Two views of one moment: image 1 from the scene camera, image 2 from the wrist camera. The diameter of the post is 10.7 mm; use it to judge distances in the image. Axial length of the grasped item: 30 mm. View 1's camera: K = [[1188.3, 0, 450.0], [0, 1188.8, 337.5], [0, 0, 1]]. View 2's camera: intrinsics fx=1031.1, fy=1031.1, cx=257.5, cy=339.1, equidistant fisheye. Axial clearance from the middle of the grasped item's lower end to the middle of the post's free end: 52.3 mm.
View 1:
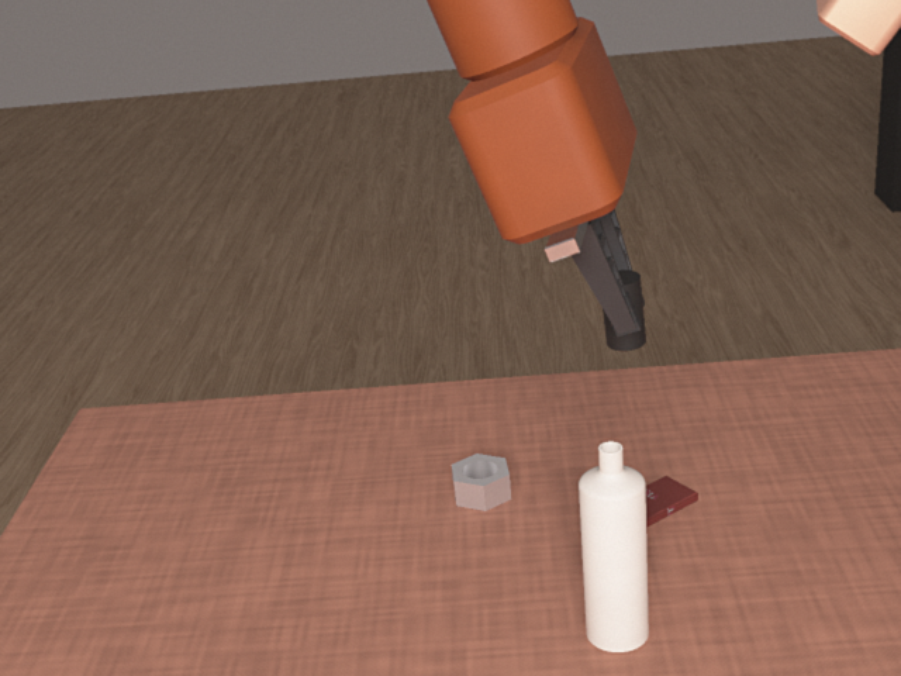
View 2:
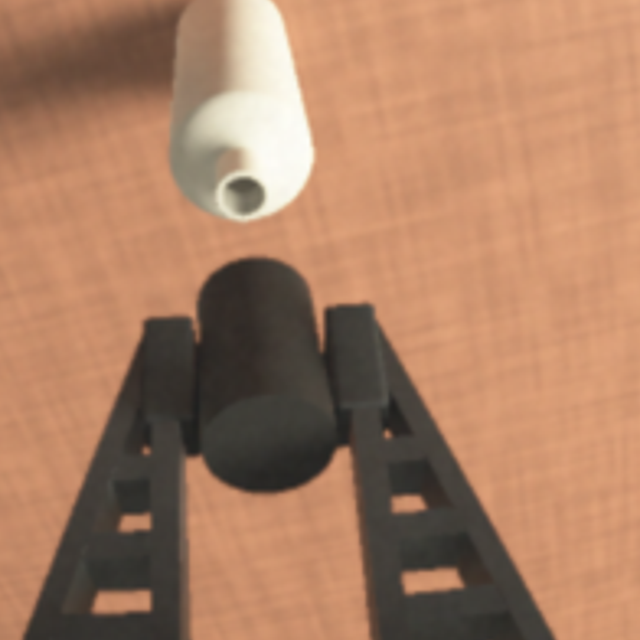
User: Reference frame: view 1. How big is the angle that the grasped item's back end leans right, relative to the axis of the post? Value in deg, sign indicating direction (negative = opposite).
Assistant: -4
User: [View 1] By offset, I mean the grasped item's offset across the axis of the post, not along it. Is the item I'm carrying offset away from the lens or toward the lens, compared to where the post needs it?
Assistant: It's offset toward the lens.
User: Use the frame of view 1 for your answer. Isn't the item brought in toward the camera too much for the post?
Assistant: Yes
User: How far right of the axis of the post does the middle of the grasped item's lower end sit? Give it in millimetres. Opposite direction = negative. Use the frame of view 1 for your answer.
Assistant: 8.4
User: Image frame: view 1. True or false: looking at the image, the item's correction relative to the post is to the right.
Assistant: False
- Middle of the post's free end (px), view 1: (610, 447)
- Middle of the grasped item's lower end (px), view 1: (626, 342)
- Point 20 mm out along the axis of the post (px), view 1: (609, 408)
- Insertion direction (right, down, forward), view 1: [0.09, 0.90, 0.42]
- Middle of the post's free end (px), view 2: (243, 196)
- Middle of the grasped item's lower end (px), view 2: (254, 303)
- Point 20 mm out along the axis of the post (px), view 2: (247, 246)
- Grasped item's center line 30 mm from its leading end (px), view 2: (269, 446)
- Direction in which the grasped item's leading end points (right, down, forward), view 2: [-0.06, -0.61, 0.79]
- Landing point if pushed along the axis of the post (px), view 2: (242, 156)
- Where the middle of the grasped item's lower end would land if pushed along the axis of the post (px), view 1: (629, 448)
